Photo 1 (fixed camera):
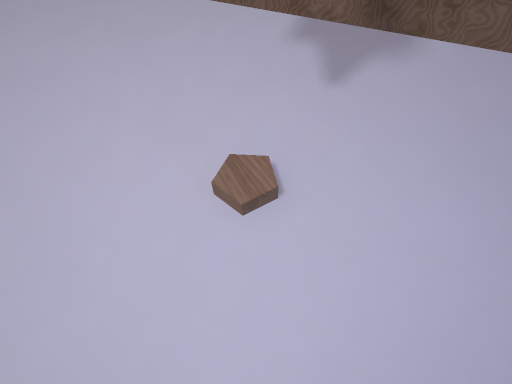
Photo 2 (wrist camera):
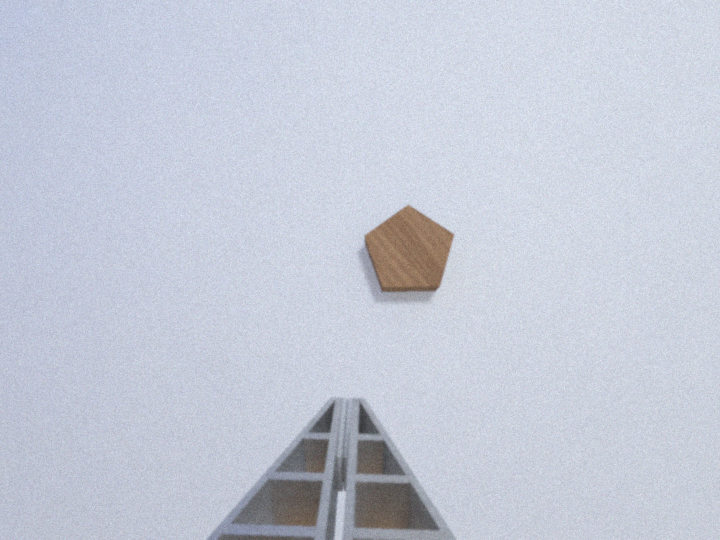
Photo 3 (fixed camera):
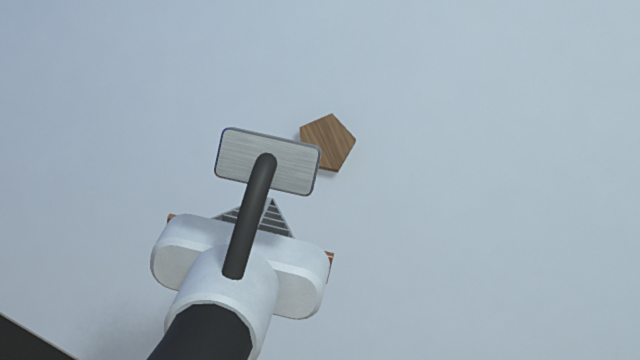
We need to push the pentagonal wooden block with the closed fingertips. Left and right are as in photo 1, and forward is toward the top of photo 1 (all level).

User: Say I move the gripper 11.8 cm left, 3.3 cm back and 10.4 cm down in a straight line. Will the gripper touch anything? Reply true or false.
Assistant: false
